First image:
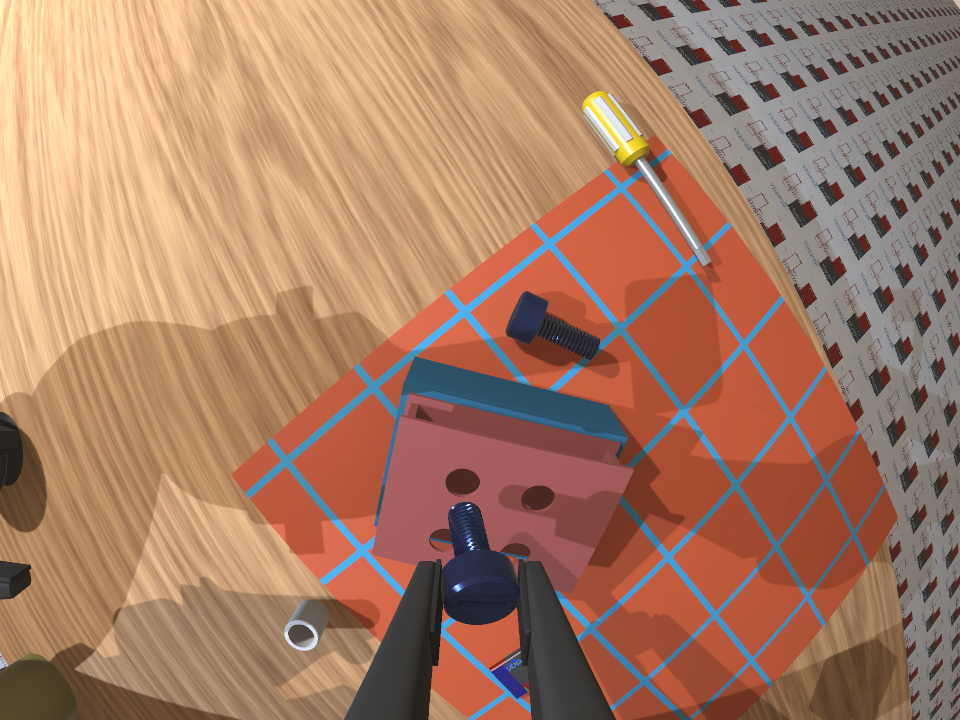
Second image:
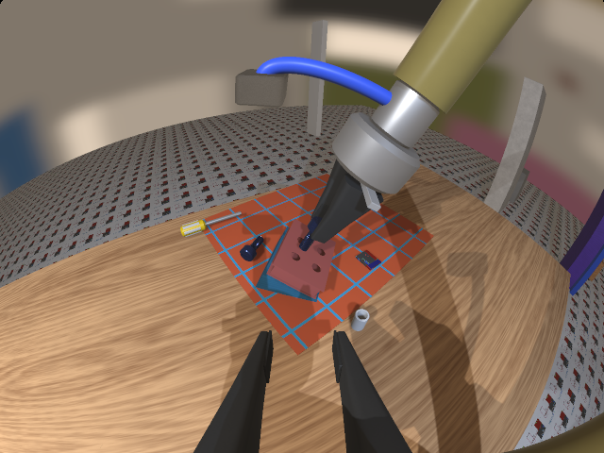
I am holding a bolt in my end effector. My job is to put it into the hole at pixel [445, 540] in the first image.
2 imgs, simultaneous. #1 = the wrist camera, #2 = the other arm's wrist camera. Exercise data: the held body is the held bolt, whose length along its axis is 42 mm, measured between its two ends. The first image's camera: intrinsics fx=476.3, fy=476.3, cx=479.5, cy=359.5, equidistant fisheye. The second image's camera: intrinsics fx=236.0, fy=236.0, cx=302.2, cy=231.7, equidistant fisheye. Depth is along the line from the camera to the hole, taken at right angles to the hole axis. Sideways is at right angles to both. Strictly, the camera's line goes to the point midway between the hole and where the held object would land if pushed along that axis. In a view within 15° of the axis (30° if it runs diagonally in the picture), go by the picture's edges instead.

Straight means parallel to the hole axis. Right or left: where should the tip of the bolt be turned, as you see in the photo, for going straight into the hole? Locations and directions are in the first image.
right
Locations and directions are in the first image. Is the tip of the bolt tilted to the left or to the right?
The tip is tilted to the left.
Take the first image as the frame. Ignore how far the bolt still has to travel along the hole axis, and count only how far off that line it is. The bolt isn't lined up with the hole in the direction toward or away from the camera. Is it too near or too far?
Too near
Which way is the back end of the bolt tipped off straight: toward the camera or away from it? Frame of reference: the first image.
The back end is tipped away from the camera.
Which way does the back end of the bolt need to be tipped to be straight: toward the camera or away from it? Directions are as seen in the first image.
The back end needs to be tipped toward the camera.
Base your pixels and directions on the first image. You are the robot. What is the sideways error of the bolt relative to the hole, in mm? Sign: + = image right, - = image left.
+6 mm
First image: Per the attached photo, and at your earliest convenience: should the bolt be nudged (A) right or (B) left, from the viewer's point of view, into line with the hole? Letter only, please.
B
